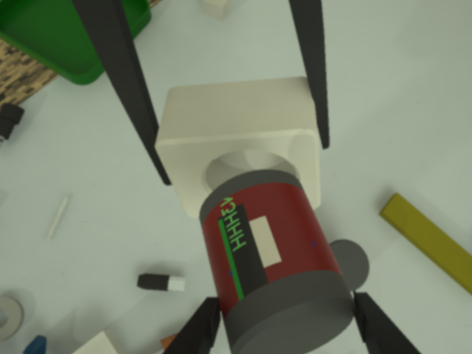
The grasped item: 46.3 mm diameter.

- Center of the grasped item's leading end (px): (251, 202)
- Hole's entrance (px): (251, 181)
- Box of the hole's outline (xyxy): [204, 152, 296, 206]
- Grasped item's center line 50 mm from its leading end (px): (288, 311)
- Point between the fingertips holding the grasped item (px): (287, 305)
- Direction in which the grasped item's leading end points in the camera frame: [-0.32, -0.68, 0.66]
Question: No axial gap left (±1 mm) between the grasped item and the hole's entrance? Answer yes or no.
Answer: No
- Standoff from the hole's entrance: 39 mm
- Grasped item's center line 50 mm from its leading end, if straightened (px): (247, 320)
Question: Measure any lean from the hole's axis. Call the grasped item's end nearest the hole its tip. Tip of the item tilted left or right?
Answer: Left
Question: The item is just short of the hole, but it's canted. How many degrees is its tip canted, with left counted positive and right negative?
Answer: +17°
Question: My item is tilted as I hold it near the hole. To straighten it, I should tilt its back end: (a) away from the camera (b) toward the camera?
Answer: a
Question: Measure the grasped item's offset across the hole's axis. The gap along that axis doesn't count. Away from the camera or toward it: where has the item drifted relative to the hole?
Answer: Toward it
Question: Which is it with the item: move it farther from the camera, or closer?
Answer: Move it farther from the camera, 39 mm.
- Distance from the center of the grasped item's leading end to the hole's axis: 39 mm
